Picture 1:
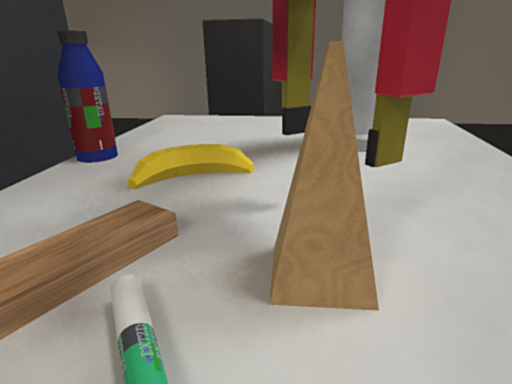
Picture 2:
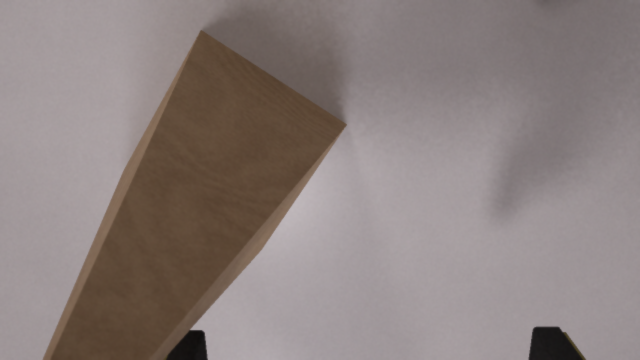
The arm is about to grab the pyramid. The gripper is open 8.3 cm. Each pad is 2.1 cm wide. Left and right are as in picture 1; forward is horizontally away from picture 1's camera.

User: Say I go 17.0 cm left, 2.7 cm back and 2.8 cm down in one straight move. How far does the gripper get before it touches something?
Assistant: About 0.9 cm
